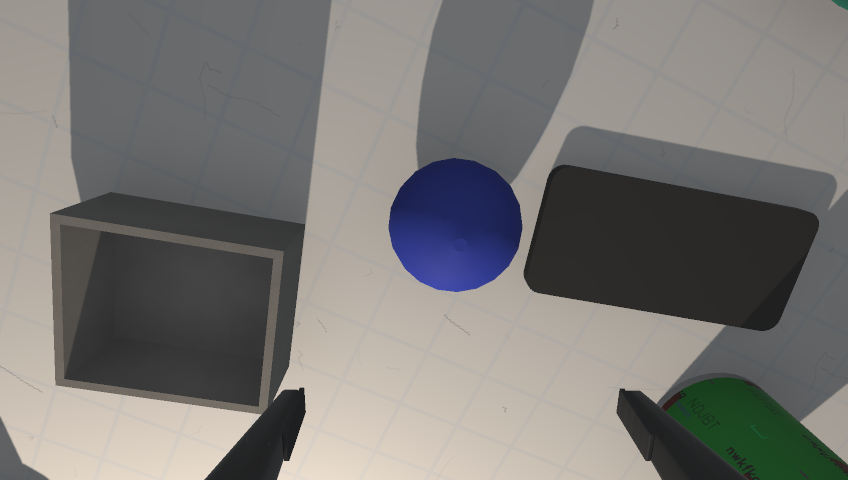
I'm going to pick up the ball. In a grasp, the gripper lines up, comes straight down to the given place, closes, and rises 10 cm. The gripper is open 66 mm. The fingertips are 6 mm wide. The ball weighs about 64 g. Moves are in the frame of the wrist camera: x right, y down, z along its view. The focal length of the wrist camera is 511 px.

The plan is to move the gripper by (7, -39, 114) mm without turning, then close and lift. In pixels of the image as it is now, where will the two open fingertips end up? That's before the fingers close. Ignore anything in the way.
(382, 228) and (534, 229)

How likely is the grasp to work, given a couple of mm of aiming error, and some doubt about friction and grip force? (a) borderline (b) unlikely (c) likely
c

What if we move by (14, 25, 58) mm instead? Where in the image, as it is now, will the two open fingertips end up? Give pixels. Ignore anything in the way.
(389, 420) and (593, 420)

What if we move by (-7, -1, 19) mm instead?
(294, 372) and (559, 373)

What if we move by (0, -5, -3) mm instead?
(302, 380) and (624, 381)

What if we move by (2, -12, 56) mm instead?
(352, 307) and (558, 308)
